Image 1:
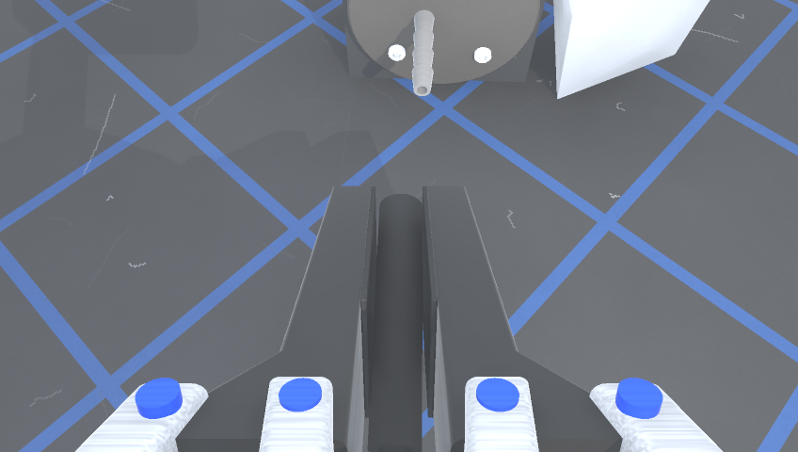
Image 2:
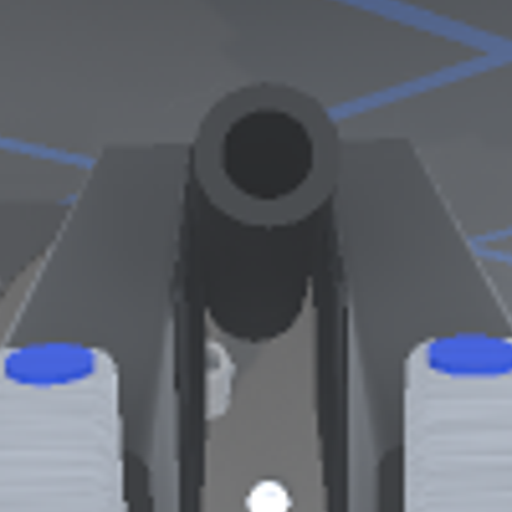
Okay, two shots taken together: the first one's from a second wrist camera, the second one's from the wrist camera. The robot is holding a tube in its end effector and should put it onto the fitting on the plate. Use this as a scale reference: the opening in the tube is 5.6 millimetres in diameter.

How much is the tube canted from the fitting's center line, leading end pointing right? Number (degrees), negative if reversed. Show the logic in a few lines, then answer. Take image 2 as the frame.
Leading end at [254, 291]
30 mm back along its center line: [261, 221]
If it were straight, that would be at [267, 202]
The difference has a component of 6.8 px left
At about 13.92 px/mm, that's 6.8 / 13.92 = 0.5 mm
Its tail end leans asin(0.5 / 30) = 1° that way, so its leading end points right
Final answer: 1
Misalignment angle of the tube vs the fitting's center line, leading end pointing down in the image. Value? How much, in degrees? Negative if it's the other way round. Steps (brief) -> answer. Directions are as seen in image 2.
Leading end at [254, 291]
30 mm back along its center line: [261, 221]
If it were straight, that would be at [267, 202]
The difference has a component of 18.6 px down in the image
At about 13.45 px/mm, that's 18.6 / 13.45 = 1.4 mm
Its tail end leans asin(1.4 / 30) = 3° that way, so its leading end points up in the image
Final answer: -3
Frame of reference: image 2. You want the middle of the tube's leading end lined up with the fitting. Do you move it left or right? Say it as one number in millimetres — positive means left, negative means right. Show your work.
Leading end at [254, 291], fitting at [209, 360]
Gap along the axis ≈ 32.6 mm
Pushed straight on, it lands at [244, 357]
Its miss has a component of 35.3 px right
Scale that way ≈ 9.4 px/mm
Offset = 35.3 / 9.4 = 3.8 mm
Final answer: 3.8
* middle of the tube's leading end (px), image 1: [401, 205]
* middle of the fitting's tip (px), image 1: [422, 90]
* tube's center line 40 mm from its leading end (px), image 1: [396, 393]
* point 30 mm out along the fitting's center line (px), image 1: [419, 195]
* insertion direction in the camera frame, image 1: [0.04, -0.86, 0.51]
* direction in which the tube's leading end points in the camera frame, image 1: [0.02, -0.83, 0.55]
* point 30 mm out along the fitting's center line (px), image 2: [211, 301]
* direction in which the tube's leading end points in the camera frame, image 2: [0.01, 0.22, 0.98]
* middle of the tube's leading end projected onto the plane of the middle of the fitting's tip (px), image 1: [406, 90]
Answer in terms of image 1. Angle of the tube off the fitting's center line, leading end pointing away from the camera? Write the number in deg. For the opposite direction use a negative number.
3
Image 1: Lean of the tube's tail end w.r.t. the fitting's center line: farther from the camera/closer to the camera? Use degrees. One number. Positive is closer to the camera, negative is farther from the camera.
3
